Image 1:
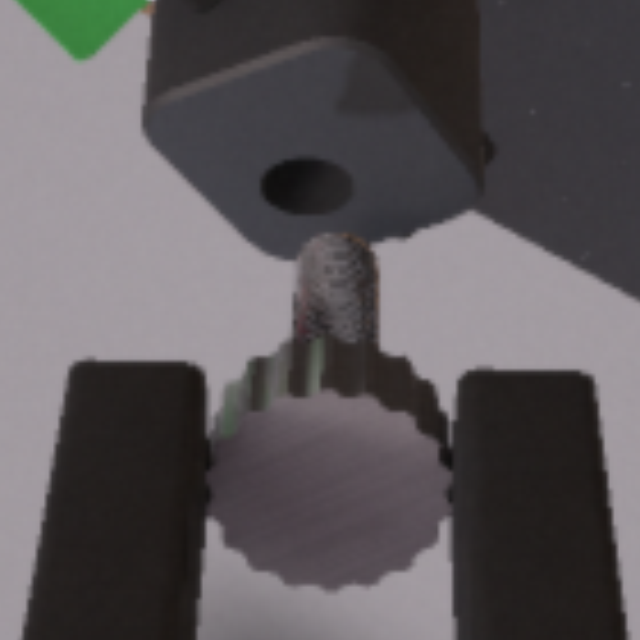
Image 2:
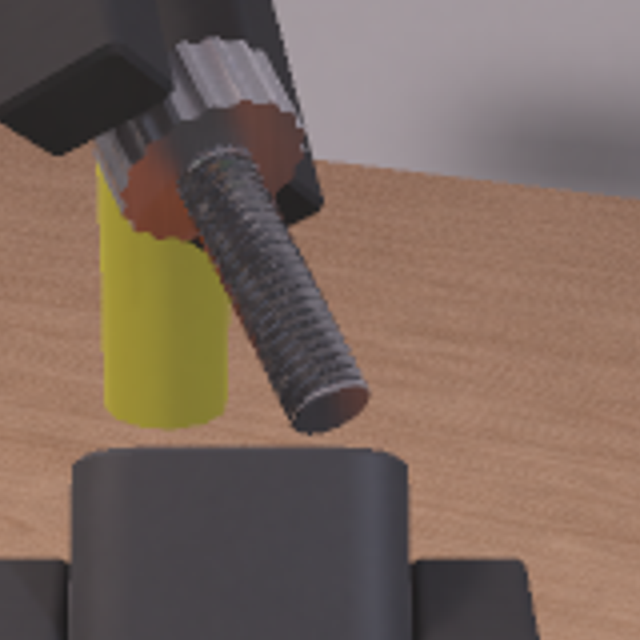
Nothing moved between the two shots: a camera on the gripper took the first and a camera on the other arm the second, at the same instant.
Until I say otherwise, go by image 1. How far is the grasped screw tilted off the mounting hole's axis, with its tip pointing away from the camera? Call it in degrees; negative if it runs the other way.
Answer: 25.9

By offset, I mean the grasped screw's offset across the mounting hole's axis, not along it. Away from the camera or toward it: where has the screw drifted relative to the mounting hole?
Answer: Away from it
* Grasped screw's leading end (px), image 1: (337, 266)
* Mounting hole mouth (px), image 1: (307, 187)
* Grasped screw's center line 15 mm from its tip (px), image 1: (332, 382)
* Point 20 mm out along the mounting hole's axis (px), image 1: (298, 436)
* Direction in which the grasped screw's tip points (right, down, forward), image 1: [0.03, -0.51, 0.86]
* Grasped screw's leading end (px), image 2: (332, 411)
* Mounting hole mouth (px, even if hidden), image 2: (271, 473)
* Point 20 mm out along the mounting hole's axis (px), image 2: (269, 187)
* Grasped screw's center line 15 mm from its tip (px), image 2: (245, 237)
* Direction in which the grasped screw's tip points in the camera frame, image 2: [0.38, 0.85, -0.37]
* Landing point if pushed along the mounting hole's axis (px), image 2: (333, 474)
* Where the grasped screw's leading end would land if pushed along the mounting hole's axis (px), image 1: (338, 217)
